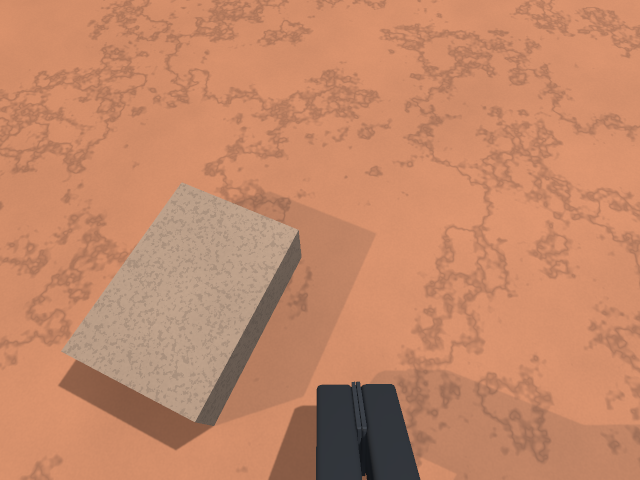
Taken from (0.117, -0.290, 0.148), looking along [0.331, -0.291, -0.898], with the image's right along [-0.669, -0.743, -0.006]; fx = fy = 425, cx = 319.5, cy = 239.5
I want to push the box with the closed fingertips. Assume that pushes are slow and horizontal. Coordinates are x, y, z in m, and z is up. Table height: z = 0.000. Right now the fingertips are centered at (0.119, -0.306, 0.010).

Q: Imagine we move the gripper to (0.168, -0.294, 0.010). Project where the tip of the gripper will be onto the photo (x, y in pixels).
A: (227, 312)

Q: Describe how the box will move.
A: It slides along with almost no turn.

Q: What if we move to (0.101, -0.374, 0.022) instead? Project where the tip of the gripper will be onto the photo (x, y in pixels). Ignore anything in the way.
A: (555, 288)

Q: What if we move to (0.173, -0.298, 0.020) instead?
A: (221, 285)
